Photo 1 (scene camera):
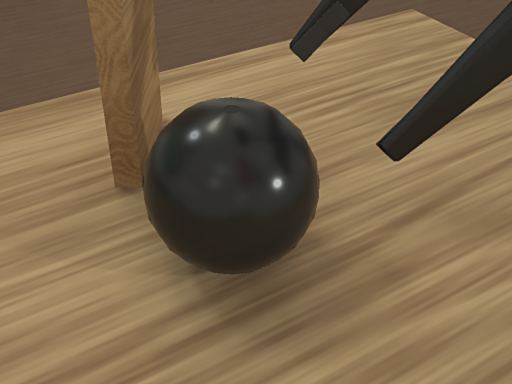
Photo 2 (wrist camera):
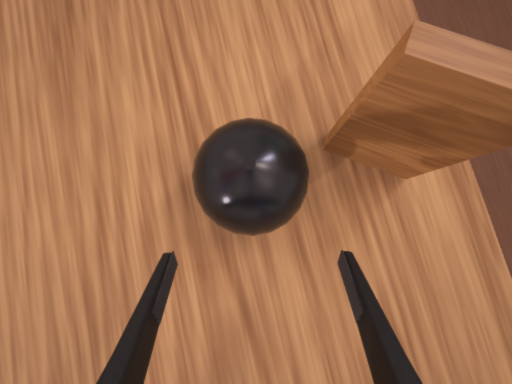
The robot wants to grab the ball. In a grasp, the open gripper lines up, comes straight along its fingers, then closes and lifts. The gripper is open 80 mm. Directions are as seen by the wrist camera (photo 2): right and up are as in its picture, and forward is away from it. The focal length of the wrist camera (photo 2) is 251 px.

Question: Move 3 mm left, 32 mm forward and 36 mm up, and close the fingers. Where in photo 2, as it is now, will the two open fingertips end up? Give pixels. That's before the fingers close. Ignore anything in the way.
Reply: (187, 186) and (317, 185)

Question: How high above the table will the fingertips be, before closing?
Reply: 42 mm

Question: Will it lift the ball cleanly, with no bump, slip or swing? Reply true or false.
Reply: true
